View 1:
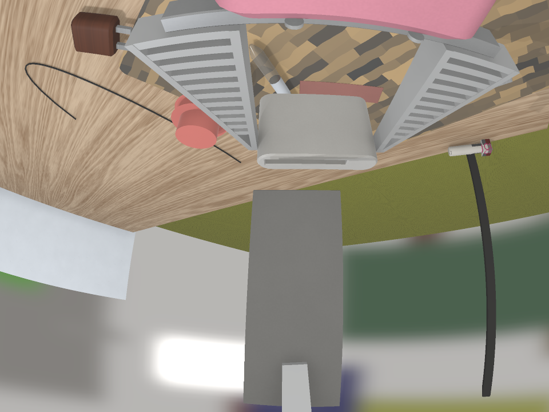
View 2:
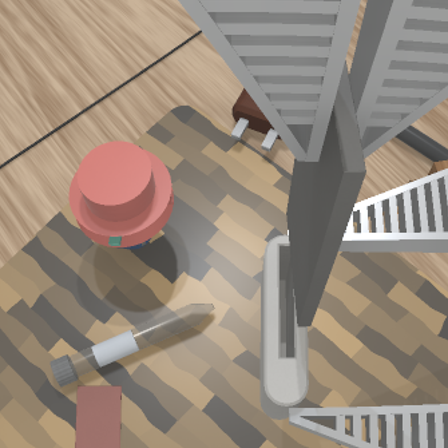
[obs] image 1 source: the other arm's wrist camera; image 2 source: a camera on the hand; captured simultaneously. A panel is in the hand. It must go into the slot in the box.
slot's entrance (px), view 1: (306, 162)
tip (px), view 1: (296, 191)
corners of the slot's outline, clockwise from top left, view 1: (265, 160), (347, 160), (345, 165), (265, 164)
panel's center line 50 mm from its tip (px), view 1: (295, 297)
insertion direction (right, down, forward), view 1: [0.00, -0.94, 0.35]
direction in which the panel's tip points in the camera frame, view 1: [0.03, -0.94, 0.35]
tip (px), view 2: (298, 268)
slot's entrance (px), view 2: (286, 299)
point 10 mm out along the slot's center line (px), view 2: (289, 290)
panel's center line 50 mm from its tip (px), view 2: (314, 198)
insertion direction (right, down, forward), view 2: [-0.02, 0.32, 0.95]
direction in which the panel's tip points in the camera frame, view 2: [-0.02, 0.35, 0.94]
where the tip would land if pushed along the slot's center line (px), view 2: (293, 284)
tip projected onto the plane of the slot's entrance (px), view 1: (295, 160)

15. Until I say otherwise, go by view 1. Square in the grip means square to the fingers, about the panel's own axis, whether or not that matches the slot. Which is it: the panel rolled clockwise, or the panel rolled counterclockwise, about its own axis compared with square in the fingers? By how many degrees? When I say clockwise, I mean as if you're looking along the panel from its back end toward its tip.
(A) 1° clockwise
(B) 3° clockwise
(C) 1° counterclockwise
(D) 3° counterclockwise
D

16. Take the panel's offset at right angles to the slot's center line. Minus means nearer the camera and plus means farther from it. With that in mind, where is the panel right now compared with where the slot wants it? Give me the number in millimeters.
-3.1 mm

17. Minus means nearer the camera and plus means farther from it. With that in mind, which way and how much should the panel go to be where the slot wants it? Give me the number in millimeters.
+3.1 mm

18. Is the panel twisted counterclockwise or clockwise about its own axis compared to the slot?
counterclockwise

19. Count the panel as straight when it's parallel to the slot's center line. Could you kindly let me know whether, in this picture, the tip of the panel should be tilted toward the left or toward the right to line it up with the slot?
The tip should be tilted toward the left.
